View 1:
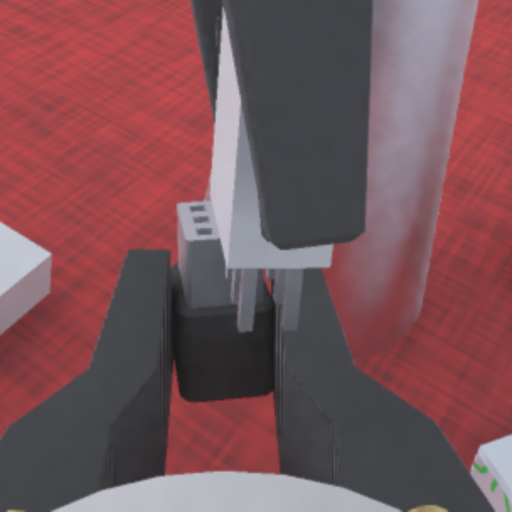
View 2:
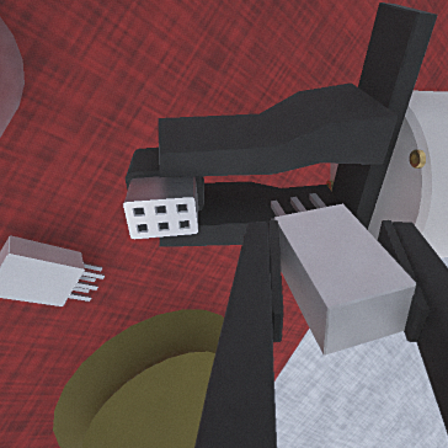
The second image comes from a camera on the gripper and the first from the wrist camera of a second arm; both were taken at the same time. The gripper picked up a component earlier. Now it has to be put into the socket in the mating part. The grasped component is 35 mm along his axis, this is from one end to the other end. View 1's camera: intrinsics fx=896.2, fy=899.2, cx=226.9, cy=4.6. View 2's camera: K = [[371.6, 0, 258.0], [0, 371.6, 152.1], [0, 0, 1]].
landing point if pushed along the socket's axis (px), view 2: (291, 205)
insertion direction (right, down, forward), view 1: [0.02, 0.99, 0.11]
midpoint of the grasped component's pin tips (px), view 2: (293, 208)
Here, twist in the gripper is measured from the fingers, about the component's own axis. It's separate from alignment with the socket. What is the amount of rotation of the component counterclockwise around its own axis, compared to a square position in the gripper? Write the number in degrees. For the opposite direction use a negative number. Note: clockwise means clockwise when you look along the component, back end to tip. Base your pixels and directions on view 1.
1
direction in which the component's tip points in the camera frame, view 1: [-0.07, 0.96, 0.27]
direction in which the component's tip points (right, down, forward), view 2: [-0.29, -0.41, 0.87]
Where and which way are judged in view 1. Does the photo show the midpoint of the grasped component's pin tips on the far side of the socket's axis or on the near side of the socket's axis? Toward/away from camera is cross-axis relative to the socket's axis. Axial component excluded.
near side
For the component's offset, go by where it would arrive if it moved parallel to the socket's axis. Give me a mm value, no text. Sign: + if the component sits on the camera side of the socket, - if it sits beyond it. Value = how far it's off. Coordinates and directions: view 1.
32
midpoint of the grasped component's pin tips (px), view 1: (259, 300)
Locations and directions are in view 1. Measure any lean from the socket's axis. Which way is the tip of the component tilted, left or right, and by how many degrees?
Left, 5 degrees
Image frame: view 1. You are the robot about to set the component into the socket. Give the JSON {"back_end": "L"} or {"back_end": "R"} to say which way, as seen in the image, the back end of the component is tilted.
{"back_end": "R"}
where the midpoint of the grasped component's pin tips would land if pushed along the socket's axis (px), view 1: (259, 311)
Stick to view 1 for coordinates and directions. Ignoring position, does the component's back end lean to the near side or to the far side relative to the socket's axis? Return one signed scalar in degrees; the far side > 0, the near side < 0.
-9
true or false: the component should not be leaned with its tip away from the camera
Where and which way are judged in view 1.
true
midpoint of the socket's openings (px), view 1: (217, 218)
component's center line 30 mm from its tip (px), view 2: (355, 299)
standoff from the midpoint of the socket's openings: 1 mm
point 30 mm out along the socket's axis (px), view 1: (213, 23)
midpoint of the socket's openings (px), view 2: (162, 218)
